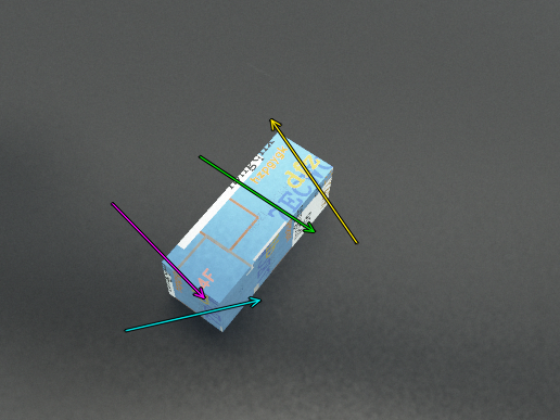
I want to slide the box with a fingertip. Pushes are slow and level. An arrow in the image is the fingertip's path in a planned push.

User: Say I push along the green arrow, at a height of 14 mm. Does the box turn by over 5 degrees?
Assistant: Yes.
